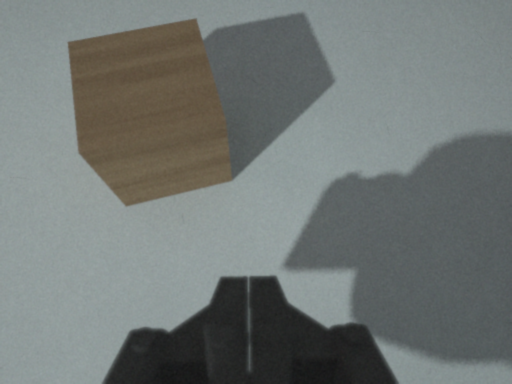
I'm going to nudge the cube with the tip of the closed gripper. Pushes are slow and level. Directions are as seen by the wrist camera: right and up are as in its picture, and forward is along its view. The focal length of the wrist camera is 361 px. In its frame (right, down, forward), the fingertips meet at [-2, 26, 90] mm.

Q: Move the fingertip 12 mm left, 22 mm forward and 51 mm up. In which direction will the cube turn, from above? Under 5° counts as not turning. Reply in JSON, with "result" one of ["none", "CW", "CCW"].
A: {"result": "CCW"}
